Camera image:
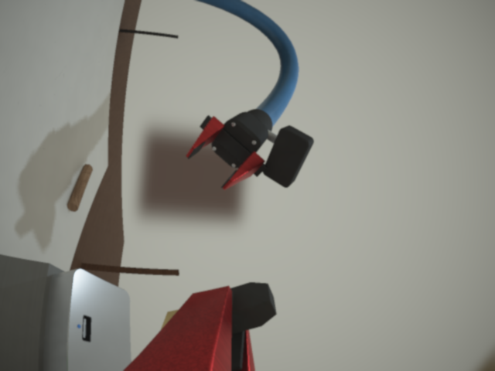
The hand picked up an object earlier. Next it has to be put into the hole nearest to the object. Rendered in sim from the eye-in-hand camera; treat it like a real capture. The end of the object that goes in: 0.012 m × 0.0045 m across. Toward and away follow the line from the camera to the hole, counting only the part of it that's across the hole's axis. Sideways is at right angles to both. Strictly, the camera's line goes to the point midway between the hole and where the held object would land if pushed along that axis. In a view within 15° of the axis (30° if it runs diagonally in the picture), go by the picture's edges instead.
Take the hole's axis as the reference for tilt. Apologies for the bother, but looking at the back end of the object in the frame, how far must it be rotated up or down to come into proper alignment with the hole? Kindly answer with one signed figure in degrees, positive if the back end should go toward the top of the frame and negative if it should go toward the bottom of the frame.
-3°

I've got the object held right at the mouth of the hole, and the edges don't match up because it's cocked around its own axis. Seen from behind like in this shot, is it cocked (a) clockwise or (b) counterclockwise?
a

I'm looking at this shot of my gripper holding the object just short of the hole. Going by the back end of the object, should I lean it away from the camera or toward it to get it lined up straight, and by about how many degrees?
Toward the camera, 2°

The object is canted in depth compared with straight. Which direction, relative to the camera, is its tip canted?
Toward the camera

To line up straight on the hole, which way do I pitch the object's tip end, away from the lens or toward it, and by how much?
Away from the lens, 2°
